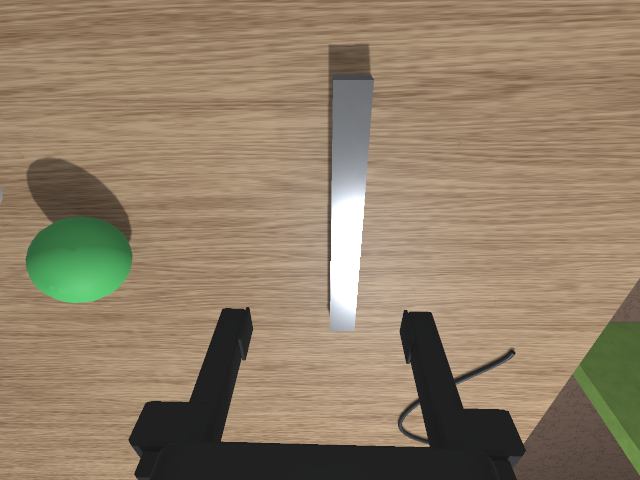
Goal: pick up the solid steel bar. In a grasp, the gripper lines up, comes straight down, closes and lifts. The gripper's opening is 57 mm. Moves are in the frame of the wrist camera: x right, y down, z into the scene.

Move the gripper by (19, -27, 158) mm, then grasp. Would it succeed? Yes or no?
Yes
